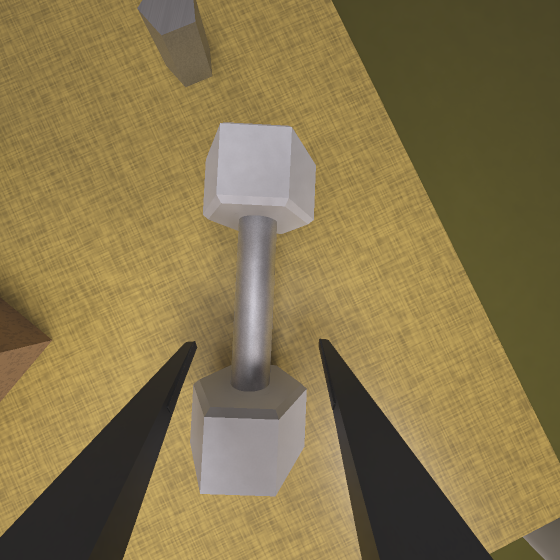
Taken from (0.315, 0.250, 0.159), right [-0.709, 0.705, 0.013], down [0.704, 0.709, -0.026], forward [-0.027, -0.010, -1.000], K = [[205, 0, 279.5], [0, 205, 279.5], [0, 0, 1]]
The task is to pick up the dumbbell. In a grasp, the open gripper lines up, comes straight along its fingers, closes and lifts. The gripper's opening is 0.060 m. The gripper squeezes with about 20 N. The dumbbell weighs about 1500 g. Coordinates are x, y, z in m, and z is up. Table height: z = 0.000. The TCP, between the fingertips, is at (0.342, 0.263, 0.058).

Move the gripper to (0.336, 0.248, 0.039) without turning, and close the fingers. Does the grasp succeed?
No.

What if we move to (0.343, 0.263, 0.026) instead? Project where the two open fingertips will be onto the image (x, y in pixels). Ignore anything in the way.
(214, 331) and (307, 330)

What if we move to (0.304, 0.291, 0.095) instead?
(297, 355) and (487, 351)

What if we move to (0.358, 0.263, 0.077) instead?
(147, 387) and (299, 384)

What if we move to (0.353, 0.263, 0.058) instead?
(179, 360) and (302, 358)
